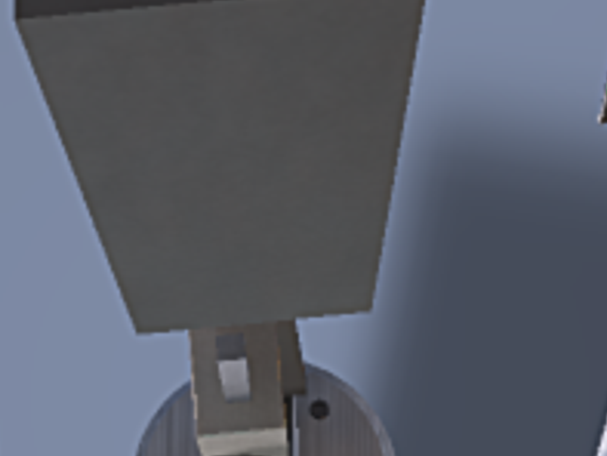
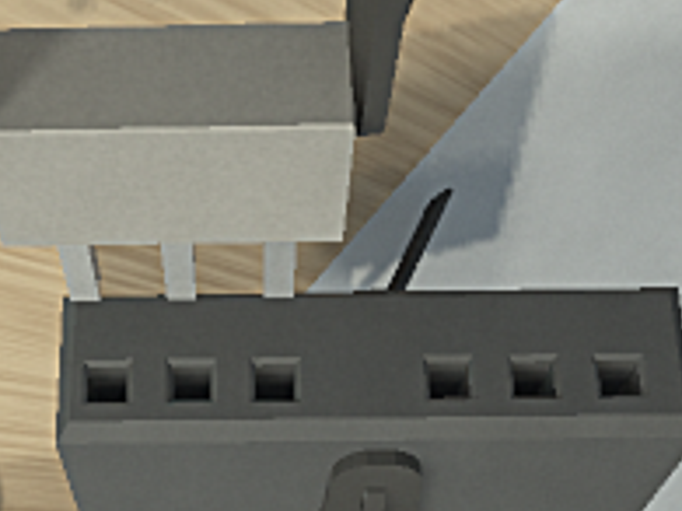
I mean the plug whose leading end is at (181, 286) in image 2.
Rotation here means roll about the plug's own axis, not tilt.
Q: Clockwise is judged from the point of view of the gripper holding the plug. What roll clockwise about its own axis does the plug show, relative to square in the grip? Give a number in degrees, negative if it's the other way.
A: 5

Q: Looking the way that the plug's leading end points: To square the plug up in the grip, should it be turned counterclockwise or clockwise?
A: counterclockwise

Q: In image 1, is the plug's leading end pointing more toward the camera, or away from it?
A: toward
